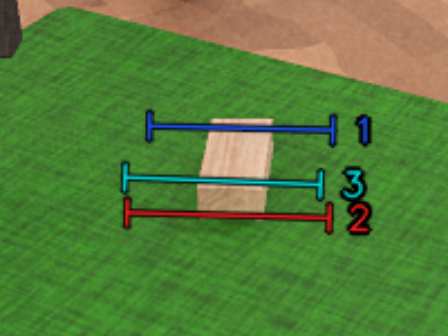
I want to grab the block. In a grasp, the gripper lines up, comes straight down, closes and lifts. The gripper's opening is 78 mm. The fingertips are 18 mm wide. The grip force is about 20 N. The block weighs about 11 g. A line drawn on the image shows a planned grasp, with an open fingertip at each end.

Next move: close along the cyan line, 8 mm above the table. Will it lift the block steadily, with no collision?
Yes
